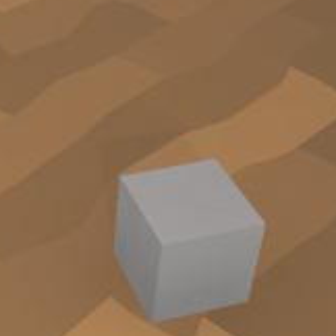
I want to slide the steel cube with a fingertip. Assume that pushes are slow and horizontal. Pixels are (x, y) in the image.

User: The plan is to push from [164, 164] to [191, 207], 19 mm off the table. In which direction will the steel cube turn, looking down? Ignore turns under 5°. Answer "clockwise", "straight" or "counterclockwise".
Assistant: clockwise
